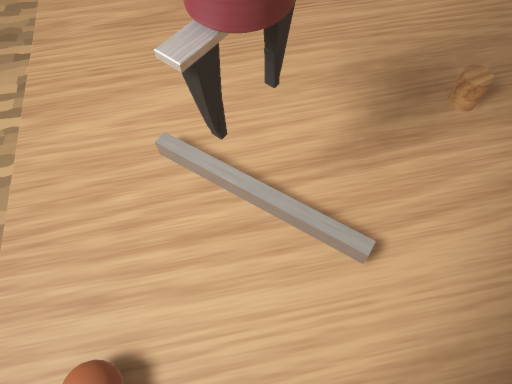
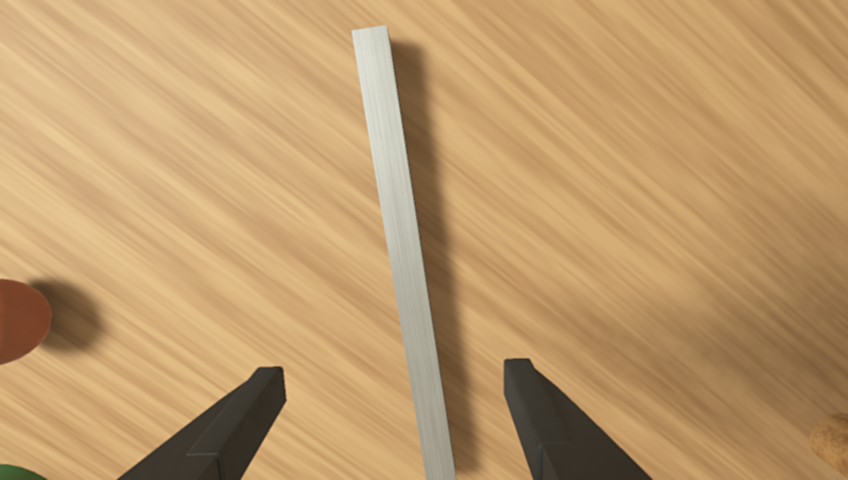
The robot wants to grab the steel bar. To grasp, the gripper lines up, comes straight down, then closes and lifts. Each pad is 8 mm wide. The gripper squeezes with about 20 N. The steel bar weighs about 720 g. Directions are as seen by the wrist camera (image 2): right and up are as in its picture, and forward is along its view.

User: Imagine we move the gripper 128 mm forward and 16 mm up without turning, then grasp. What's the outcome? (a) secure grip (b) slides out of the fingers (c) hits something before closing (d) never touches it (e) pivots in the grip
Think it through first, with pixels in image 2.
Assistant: Open fingertips: (359, 277) and (459, 274)
Their height above the table: 6 mm
Way in: clear.
The fingers overlap it by 16 mm from their tips.
Width at the pads: 17 mm
Once gripped, the pads press on it about 5° from head-on.
Weight: about 720 g
Center of mass: (410, 276), 1 mm horizontally from the middle of where it's gripped
The pads can hold that.
Answer: a
